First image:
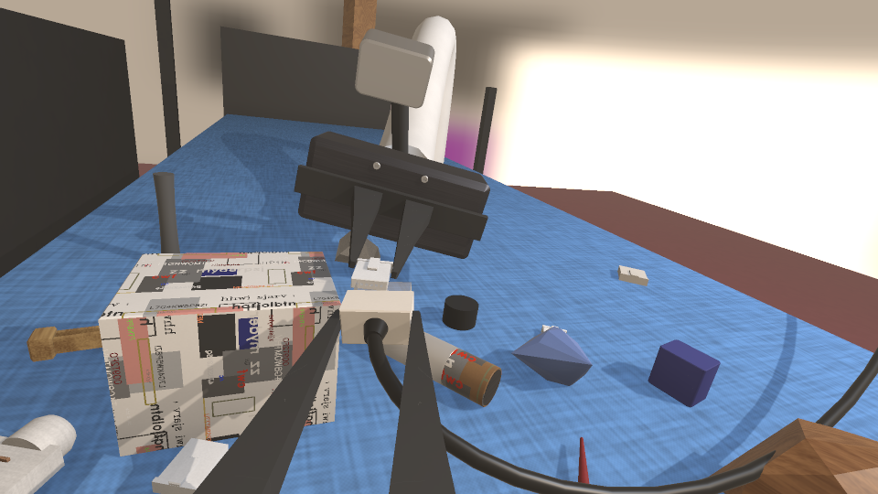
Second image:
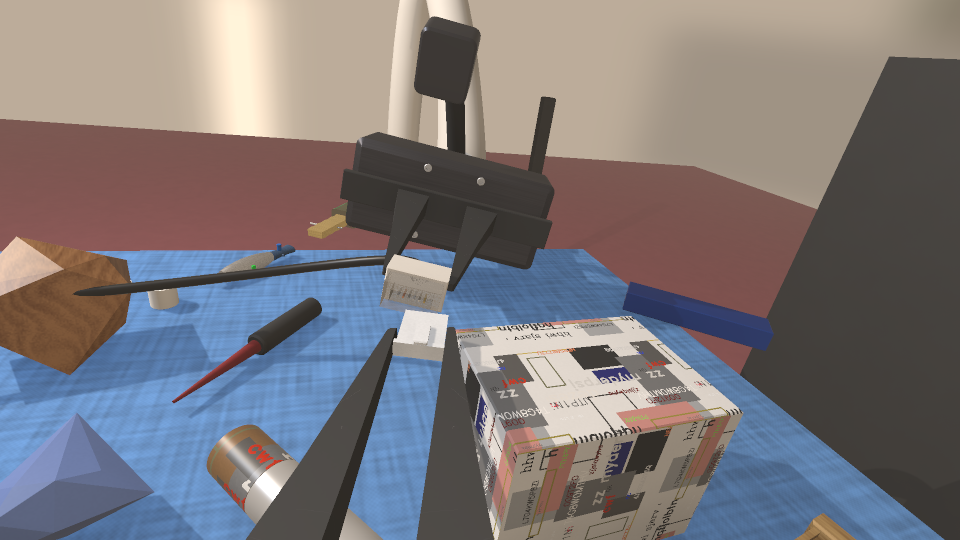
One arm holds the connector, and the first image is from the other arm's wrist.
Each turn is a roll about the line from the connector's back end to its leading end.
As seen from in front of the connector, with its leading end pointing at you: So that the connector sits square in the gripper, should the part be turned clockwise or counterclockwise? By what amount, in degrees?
clockwise, 9°

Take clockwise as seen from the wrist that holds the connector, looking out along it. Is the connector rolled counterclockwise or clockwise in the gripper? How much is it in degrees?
clockwise, 9°
